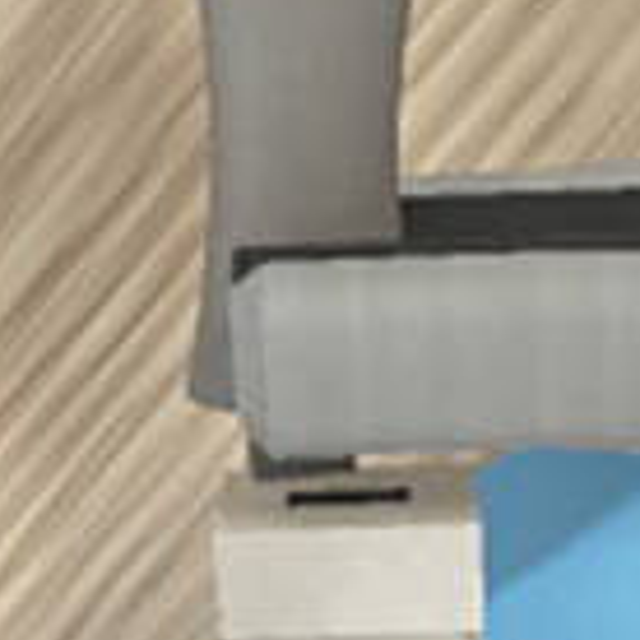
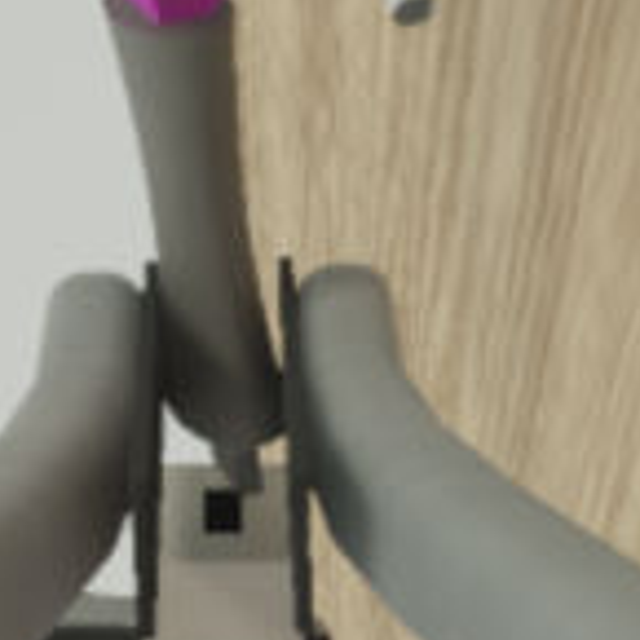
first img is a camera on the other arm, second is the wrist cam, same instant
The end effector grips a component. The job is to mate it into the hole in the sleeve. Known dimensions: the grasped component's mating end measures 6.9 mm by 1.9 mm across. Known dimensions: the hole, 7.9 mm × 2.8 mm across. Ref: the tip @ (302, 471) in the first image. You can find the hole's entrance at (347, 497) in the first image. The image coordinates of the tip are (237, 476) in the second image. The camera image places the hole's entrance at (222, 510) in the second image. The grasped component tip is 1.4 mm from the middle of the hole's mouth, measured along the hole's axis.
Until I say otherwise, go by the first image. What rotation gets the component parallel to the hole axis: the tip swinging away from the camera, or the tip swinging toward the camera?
toward
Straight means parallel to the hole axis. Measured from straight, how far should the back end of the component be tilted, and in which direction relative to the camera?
8°, away from the camera
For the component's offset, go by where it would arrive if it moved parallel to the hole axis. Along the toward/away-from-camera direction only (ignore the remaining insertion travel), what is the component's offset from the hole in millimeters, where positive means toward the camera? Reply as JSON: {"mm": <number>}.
{"mm": -1}
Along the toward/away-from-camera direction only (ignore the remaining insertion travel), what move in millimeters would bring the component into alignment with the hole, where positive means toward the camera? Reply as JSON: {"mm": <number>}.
{"mm": 1}
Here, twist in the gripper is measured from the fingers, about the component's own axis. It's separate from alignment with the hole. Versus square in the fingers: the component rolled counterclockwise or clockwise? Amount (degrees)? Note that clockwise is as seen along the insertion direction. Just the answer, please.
counterclockwise, 19°
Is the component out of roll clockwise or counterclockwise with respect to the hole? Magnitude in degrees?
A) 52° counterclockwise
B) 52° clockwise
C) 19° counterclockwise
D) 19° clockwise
C
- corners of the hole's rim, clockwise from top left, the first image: (287, 491), (409, 487), (409, 502), (285, 507)
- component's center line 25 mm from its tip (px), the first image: (305, 88)
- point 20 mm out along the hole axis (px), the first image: (332, 184)
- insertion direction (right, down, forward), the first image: [0.03, 0.88, 0.47]
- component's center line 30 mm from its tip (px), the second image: (182, 103)
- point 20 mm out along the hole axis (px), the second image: (222, 257)
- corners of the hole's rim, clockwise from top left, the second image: (203, 487), (241, 487), (242, 534), (203, 534)
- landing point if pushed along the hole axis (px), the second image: (237, 493)
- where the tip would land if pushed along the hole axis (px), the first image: (303, 492)
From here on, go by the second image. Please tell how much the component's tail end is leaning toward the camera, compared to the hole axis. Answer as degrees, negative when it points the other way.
4
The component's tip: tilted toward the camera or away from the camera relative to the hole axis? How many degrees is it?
away, 4°
